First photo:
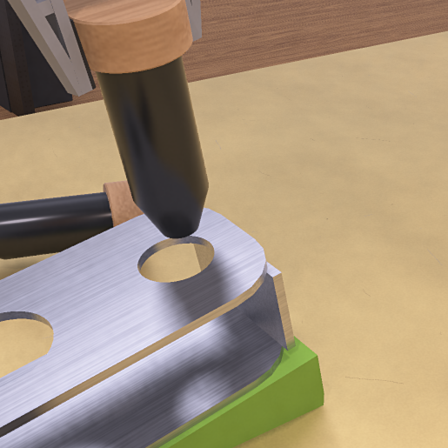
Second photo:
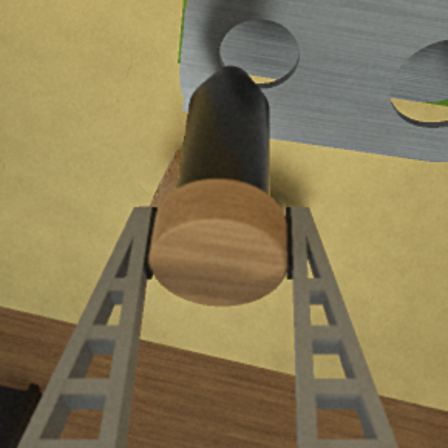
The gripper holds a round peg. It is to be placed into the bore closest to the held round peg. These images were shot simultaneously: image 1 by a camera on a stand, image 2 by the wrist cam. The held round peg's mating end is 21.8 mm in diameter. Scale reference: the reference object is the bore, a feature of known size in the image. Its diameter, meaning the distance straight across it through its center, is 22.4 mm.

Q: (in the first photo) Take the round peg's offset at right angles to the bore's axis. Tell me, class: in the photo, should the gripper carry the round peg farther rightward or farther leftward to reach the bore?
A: It should carry it farther leftward.

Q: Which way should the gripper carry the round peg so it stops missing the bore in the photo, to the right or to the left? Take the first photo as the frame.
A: It should carry it to the left.

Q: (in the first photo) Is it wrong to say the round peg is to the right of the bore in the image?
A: No

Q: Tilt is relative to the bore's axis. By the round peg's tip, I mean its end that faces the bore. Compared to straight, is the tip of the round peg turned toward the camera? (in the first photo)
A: No

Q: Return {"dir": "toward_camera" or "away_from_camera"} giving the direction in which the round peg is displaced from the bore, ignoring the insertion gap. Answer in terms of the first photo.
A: {"dir": "away_from_camera"}

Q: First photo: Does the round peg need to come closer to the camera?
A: Yes.

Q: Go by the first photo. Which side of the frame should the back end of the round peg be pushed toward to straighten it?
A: Left
